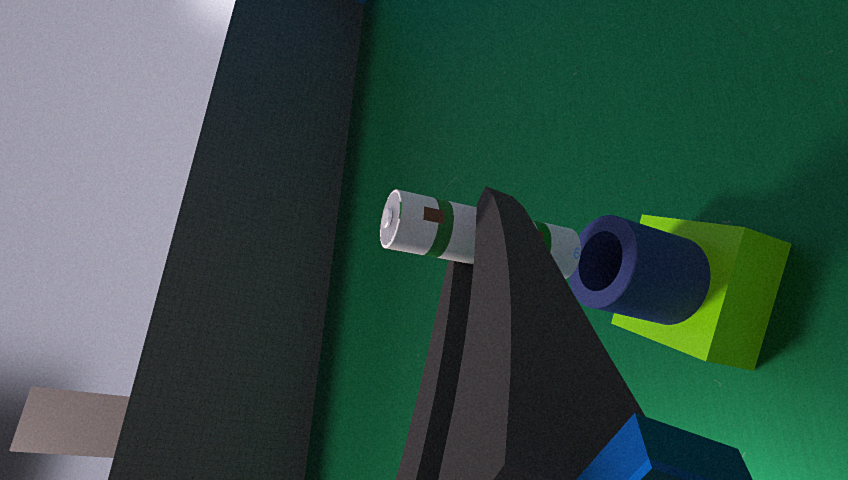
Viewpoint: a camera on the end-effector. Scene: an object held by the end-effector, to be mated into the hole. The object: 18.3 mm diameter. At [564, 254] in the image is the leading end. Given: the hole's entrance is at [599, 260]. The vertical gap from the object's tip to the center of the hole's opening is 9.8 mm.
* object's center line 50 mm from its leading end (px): [434, 227]
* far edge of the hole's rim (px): [580, 255]
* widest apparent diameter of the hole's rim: 61 px
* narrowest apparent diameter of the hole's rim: 42 px
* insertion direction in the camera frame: [0.89, 0.23, 0.39]
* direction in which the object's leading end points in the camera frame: [0.92, 0.18, 0.36]
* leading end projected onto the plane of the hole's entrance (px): [586, 260]
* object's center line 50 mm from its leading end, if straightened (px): [437, 219]

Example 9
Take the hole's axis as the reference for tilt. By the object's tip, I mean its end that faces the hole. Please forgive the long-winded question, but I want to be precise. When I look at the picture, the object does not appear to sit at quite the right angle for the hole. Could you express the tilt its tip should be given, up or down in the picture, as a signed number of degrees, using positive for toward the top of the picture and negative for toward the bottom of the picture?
-3°

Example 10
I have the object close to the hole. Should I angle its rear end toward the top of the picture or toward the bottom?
Top

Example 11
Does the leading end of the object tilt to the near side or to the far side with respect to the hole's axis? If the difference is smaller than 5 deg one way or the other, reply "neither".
neither

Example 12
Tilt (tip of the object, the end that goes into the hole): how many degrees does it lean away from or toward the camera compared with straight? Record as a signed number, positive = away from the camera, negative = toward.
-2°

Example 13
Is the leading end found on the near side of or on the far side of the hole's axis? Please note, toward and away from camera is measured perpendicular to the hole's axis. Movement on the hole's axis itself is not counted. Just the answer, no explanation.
far side

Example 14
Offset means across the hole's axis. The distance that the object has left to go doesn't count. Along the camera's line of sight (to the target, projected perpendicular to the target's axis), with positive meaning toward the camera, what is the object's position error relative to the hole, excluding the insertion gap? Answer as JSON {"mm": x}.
{"mm": -6.5}
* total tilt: 4 deg
